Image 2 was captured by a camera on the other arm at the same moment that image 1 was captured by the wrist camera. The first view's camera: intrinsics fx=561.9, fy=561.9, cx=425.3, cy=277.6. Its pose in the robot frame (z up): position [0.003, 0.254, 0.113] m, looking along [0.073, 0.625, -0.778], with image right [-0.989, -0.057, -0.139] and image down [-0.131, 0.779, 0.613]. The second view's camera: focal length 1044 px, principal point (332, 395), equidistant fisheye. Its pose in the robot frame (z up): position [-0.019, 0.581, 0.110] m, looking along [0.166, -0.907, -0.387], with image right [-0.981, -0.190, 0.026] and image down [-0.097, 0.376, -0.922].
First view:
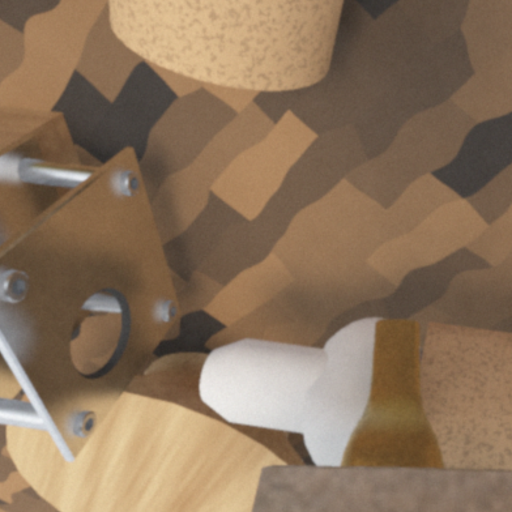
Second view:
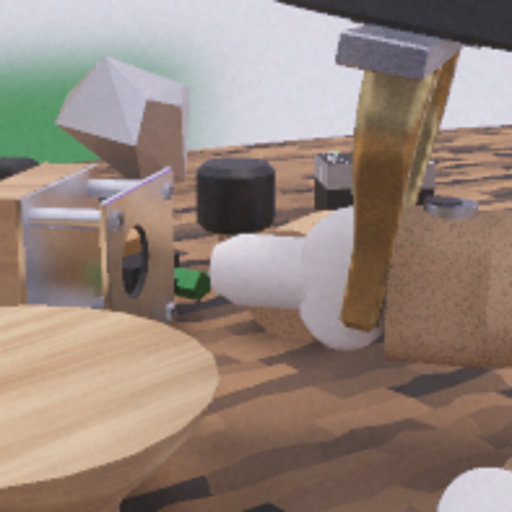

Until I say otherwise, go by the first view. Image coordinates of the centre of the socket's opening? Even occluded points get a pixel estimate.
(103, 333)

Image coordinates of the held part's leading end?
(213, 375)

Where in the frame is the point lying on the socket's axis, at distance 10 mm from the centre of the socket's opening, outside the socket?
(148, 339)

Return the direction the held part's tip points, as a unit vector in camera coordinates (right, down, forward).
[-0.99, -0.13, 0.07]

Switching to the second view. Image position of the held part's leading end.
(216, 267)

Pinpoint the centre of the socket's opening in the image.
(135, 262)

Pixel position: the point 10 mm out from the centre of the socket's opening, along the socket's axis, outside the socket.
(172, 264)

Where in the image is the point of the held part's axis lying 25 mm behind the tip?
(317, 275)

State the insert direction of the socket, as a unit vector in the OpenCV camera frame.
[-0.98, -0.10, 0.17]

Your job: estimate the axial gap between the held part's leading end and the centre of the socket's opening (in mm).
23.6

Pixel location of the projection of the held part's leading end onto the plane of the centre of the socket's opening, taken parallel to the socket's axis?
(126, 261)

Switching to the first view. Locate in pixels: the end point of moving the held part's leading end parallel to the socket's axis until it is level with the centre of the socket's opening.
(106, 359)

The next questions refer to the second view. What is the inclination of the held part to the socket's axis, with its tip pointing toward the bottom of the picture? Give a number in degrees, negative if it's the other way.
0

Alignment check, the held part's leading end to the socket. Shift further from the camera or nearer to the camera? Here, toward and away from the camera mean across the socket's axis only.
Further

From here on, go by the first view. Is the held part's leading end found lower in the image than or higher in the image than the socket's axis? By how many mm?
5.3 mm lower

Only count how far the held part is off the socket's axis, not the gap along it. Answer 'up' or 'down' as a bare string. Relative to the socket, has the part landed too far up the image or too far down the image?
down
